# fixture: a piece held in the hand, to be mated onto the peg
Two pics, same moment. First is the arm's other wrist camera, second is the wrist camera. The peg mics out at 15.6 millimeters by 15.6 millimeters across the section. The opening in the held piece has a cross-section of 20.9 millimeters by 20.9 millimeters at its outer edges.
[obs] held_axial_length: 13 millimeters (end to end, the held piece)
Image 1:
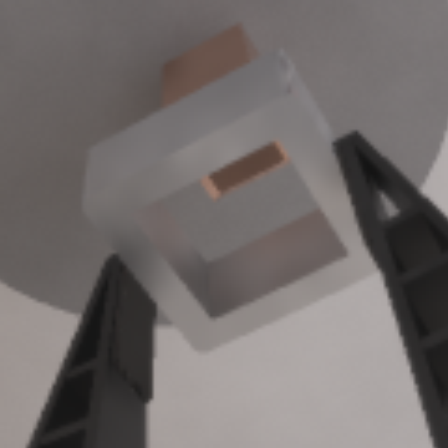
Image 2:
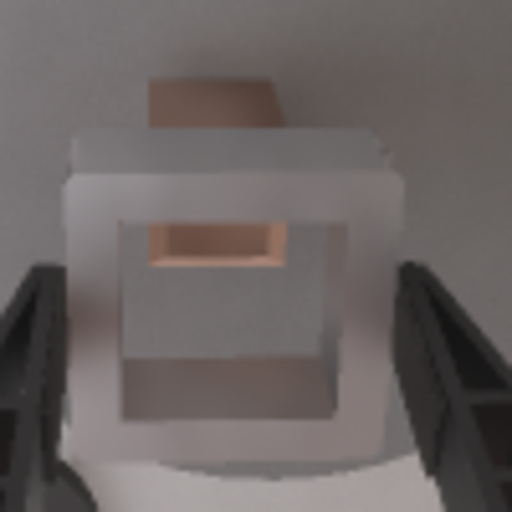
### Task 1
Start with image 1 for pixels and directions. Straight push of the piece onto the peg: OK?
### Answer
Yes. It's lined up and straight, so slide it straight on.

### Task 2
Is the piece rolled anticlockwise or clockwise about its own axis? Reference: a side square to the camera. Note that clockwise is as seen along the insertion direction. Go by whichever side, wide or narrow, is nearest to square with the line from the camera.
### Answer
anticlockwise

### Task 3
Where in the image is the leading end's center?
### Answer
(235, 181)

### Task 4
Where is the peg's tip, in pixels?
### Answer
(234, 149)

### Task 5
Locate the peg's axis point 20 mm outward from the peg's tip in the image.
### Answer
(247, 225)

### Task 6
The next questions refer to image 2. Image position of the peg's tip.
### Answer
(218, 209)

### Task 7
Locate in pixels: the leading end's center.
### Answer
(224, 268)

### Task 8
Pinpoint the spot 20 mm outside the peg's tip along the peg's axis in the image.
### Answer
(228, 288)

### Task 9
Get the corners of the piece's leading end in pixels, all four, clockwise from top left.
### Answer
(71, 127), (380, 126), (361, 393), (78, 396)

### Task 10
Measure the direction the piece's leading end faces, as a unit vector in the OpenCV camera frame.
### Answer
[-0.01, -0.30, 0.95]

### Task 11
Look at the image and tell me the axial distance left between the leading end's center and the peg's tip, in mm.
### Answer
11 mm

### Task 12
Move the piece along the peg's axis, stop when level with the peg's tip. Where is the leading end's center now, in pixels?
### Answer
(218, 224)

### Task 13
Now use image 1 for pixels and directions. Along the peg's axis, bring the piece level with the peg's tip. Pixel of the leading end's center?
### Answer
(228, 140)
